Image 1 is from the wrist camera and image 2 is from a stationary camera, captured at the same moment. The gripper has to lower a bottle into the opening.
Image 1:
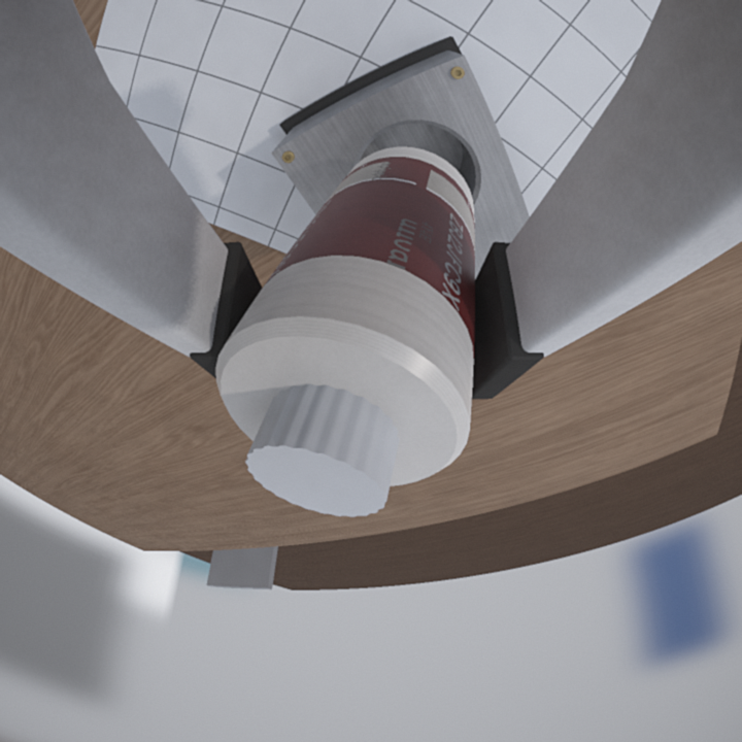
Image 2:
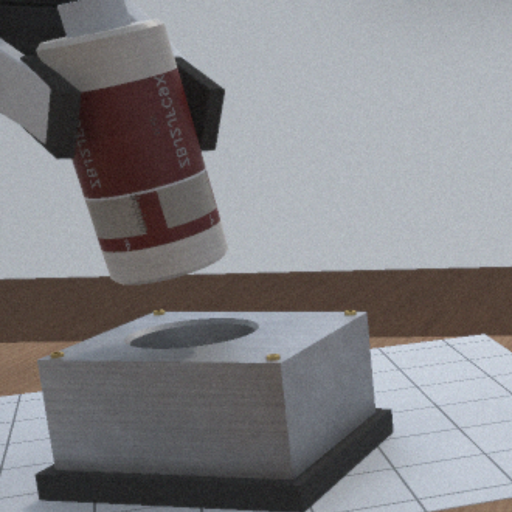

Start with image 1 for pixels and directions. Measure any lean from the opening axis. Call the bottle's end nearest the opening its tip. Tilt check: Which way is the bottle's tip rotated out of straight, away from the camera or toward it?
The tip is rotated 2.8° away from the camera.

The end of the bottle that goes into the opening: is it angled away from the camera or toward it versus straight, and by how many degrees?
Away from the camera, 2.8°

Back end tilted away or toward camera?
toward

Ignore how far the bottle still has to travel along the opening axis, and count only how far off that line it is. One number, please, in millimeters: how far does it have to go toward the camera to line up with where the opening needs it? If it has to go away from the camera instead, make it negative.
-1.1 mm

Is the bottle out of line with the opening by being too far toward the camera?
Yes

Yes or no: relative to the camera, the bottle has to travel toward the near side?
No

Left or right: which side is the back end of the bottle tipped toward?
Left

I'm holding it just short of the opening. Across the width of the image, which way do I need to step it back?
To the right.

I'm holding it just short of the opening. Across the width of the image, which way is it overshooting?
To the left.

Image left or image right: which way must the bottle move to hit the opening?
Image right
